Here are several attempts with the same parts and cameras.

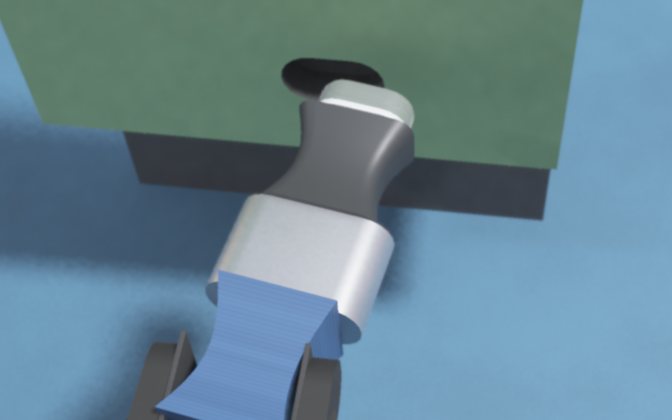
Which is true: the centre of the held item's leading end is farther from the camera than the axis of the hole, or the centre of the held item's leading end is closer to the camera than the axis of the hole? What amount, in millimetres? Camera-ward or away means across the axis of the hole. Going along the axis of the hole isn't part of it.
Closer, 7.8 mm
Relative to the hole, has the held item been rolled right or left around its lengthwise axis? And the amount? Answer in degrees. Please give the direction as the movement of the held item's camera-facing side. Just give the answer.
0 deg
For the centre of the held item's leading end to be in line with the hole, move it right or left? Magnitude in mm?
Left, 7.4 mm
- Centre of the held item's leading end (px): [369, 102]
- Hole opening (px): [332, 81]

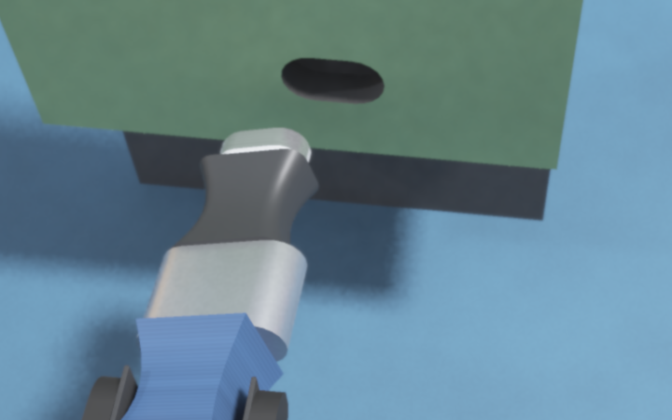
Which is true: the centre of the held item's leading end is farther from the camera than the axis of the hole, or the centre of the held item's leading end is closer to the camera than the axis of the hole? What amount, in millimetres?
Farther, 9.8 mm
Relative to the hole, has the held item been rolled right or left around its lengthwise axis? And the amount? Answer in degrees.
Left, 15 deg
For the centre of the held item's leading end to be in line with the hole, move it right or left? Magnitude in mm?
Right, 9.4 mm
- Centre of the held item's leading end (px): [267, 146]
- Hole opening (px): [332, 81]

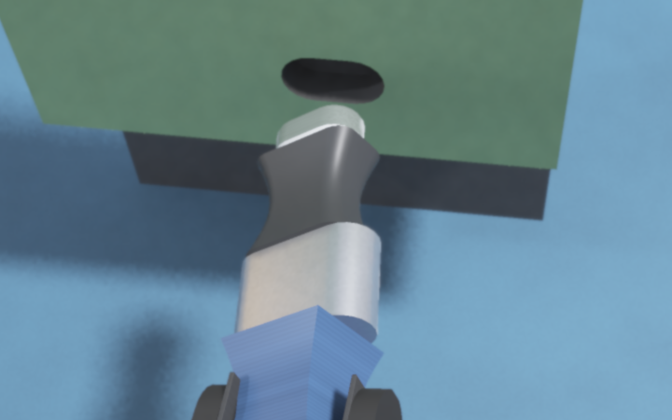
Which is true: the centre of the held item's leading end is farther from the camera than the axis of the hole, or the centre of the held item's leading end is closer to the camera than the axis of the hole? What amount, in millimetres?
Closer, 0.4 mm
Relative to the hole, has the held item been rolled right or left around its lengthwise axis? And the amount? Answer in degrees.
Left, 33 deg
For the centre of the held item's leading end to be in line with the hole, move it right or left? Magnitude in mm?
Right, 0.4 mm
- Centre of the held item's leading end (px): [320, 128]
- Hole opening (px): [332, 81]

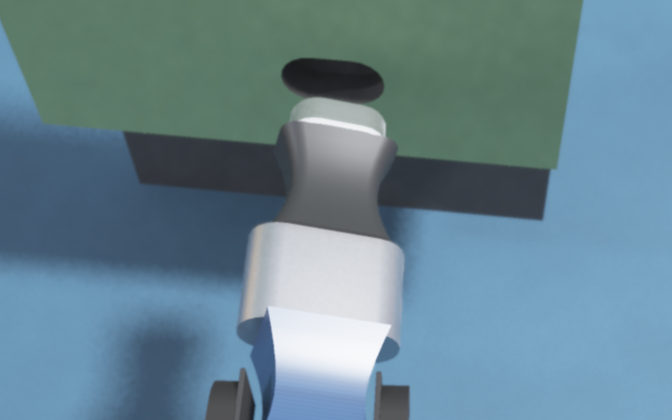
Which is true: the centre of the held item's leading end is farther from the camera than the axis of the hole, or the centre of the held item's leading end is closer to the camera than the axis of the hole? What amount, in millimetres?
Closer, 4.1 mm
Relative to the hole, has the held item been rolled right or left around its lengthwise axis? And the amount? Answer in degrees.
Right, 15 deg
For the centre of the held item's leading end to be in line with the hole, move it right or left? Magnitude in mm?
Left, 2.4 mm
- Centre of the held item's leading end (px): [338, 117]
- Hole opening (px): [332, 81]

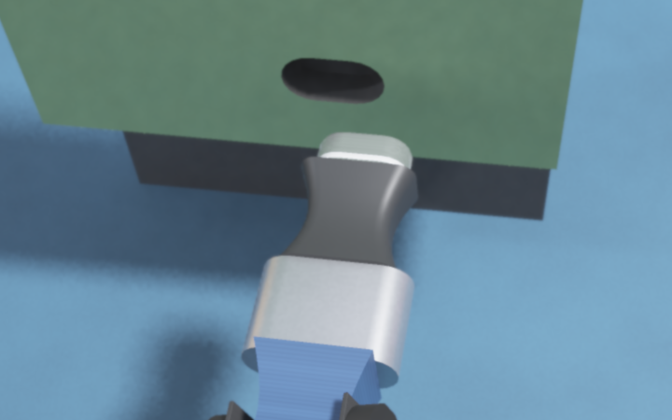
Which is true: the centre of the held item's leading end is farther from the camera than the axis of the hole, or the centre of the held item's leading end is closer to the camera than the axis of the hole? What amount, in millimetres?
Farther, 2.8 mm
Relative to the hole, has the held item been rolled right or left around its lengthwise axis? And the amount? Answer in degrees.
Left, 3 deg
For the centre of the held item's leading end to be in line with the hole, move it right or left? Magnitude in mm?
Left, 8.7 mm
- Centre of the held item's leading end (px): [366, 149]
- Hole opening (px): [332, 81]

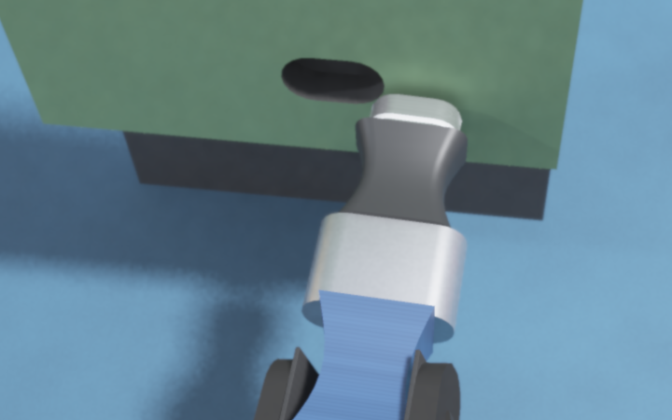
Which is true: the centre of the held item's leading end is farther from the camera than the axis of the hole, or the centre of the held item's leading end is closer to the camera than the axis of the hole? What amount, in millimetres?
Farther, 2.6 mm
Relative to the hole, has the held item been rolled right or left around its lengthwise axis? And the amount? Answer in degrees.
Right, 1 deg
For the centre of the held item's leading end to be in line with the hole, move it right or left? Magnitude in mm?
Left, 16.8 mm
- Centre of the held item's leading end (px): [417, 111]
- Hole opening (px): [332, 81]

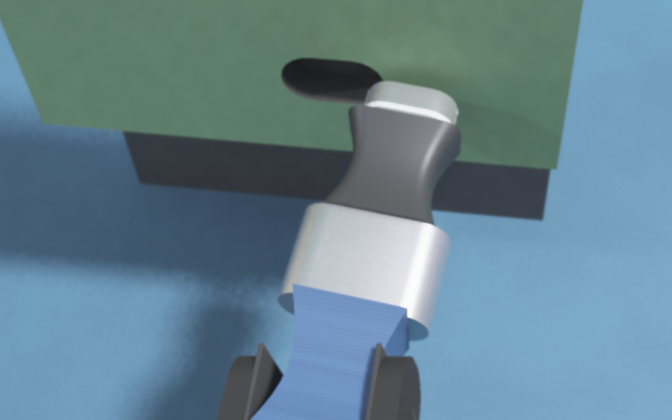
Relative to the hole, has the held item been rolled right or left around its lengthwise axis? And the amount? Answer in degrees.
Right, 1 deg
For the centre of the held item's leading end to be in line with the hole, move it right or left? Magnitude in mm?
Left, 15.7 mm
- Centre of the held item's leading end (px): [413, 99]
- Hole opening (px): [332, 81]

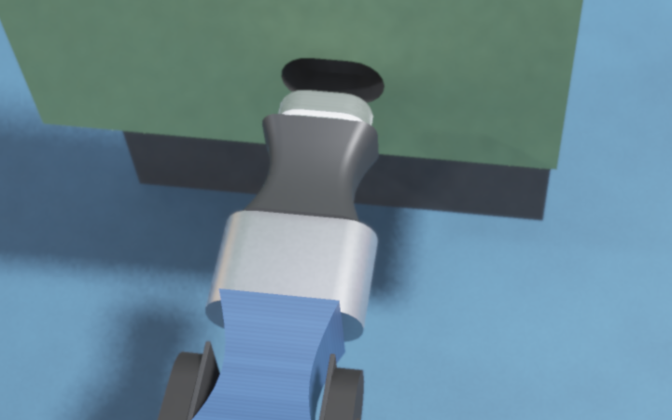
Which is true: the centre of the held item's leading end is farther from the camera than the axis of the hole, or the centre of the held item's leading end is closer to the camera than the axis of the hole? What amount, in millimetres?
0.0 mm
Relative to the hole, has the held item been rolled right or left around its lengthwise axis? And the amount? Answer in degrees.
0 deg
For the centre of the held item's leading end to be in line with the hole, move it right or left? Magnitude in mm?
0.0 mm
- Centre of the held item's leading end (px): [327, 108]
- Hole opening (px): [332, 81]
